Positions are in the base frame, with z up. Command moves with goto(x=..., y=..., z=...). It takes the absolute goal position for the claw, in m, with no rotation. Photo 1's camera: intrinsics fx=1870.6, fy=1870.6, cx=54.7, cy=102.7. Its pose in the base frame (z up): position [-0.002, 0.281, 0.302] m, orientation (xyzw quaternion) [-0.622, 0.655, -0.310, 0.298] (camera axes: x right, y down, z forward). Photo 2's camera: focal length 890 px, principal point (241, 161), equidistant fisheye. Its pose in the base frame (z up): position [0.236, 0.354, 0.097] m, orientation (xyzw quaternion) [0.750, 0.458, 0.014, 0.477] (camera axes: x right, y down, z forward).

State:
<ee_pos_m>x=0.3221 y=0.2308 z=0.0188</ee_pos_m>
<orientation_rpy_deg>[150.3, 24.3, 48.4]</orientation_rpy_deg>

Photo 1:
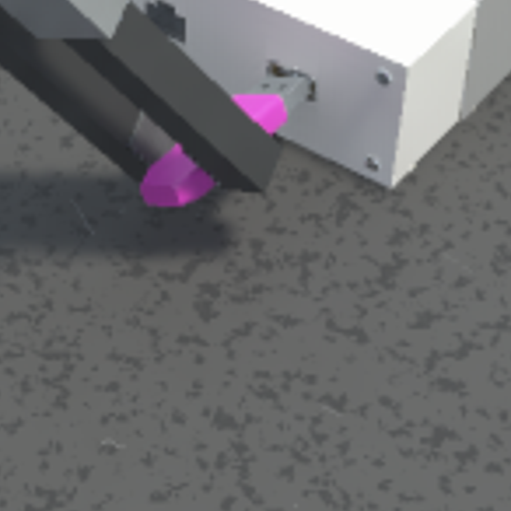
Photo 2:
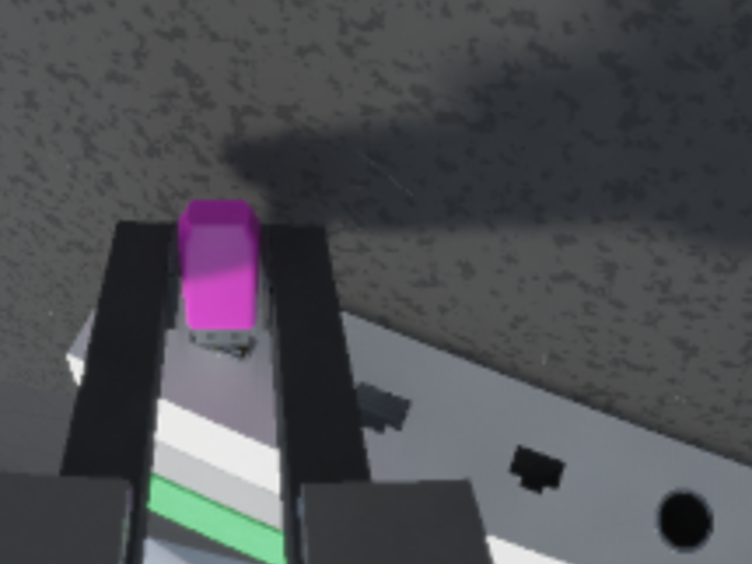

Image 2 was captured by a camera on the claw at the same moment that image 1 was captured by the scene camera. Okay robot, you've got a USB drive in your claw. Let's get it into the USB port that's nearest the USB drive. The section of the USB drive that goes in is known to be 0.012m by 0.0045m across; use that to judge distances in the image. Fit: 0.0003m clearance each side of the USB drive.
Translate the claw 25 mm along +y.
goto(x=0.3221, y=0.2558, z=0.0188)
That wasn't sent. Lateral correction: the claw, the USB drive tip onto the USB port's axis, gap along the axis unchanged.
goto(x=0.3221, y=0.2308, z=0.0190)
